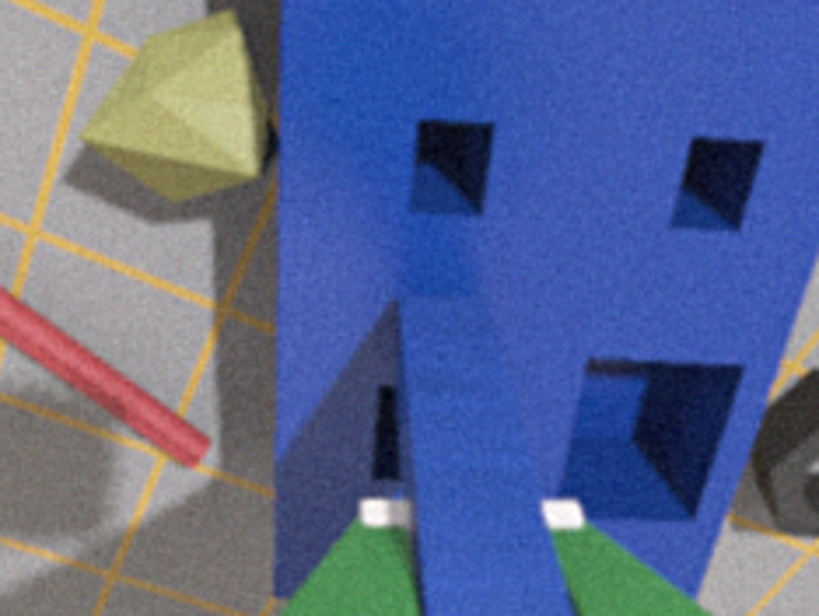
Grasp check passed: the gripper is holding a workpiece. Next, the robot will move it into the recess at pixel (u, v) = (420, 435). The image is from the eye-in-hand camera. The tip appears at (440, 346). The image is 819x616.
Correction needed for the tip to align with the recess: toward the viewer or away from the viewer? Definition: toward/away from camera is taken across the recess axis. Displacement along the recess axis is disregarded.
Away
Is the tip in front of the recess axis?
Yes
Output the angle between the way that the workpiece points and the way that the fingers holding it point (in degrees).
0.0°
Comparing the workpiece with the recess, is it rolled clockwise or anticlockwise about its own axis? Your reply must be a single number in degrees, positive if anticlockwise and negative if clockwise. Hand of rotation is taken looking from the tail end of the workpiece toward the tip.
3.0
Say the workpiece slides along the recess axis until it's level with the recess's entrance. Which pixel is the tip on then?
(438, 335)
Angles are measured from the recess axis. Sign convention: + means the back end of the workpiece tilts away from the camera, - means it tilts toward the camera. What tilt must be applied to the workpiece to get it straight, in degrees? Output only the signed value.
+3.8
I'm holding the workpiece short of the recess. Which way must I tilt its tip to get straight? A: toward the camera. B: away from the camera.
A
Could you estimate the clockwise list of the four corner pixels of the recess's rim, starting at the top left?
(378, 384), (473, 388), (458, 483), (370, 480)
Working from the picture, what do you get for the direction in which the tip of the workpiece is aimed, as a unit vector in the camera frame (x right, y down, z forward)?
[-0.02, -0.57, 0.82]
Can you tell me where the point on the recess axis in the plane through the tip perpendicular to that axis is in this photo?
(421, 447)
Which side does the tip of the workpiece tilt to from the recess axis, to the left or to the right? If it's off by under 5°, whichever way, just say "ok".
ok
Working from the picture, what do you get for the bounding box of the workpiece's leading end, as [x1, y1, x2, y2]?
[400, 298, 482, 391]
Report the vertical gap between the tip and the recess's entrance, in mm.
3 mm
